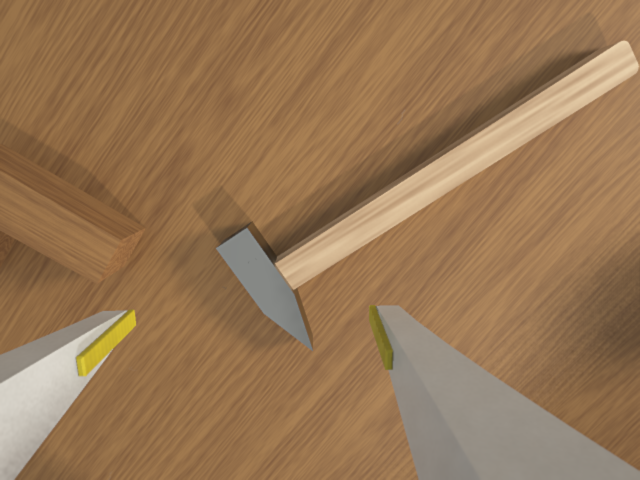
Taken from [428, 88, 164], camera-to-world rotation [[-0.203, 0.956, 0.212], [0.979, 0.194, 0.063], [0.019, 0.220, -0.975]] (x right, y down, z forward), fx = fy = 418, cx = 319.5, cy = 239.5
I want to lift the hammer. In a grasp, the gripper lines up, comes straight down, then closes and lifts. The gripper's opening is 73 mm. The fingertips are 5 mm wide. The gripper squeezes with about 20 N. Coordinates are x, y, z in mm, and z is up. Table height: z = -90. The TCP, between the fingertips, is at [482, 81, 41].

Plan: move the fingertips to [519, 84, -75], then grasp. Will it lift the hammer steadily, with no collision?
Yes

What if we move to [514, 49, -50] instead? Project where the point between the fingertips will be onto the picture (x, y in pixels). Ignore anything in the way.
[208, 291]

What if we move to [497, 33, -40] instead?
[176, 261]

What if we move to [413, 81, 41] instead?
[295, 85]

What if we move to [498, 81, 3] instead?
[259, 314]
